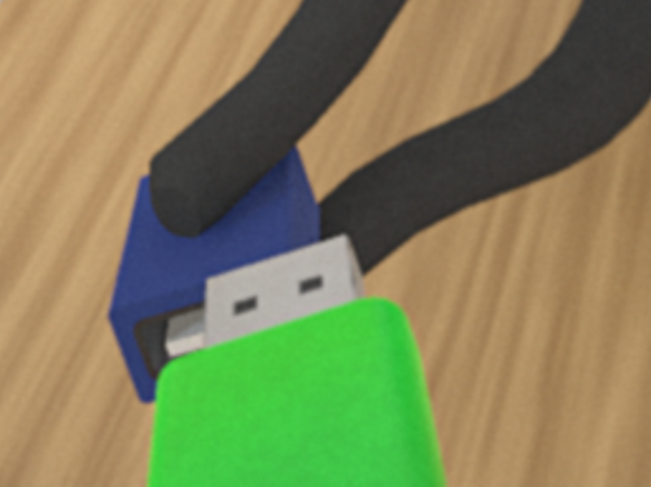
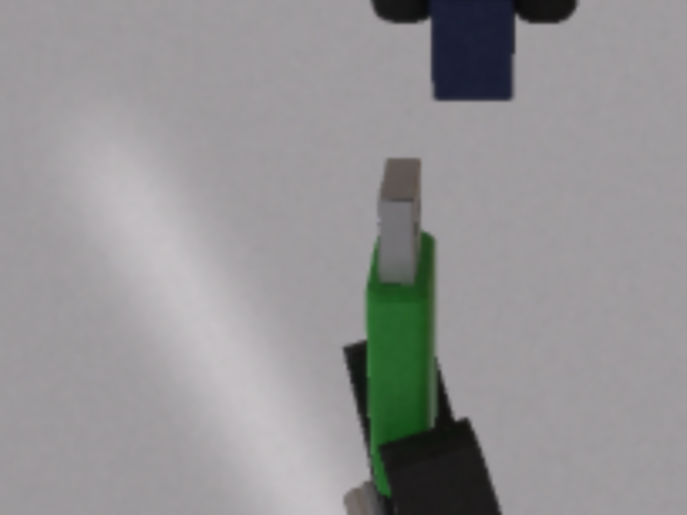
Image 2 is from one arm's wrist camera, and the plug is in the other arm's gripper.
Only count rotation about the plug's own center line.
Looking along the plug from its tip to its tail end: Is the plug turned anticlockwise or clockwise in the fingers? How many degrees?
clockwise, 18°
